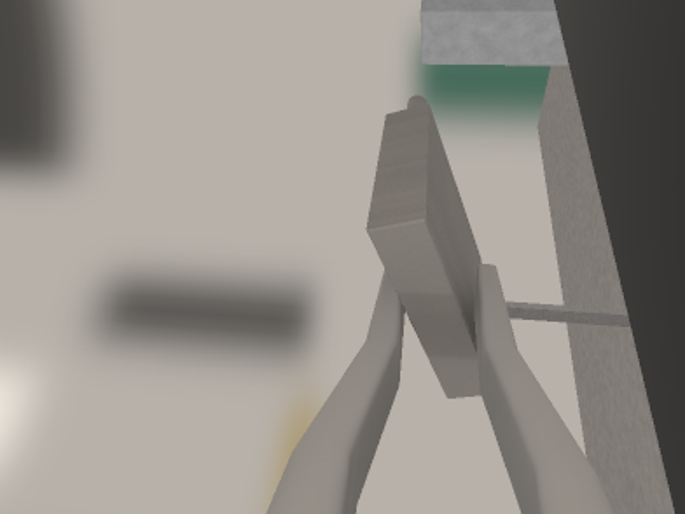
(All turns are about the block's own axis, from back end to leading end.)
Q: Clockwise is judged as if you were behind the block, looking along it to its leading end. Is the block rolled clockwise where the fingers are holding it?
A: No
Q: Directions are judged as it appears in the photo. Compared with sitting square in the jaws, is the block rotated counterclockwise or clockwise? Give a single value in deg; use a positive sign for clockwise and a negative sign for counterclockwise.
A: -17
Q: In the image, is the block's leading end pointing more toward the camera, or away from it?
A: Away
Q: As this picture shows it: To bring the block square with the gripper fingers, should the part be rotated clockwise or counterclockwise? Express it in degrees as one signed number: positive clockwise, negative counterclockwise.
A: +17
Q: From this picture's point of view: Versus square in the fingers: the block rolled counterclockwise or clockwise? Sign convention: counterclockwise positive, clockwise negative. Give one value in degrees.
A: +17
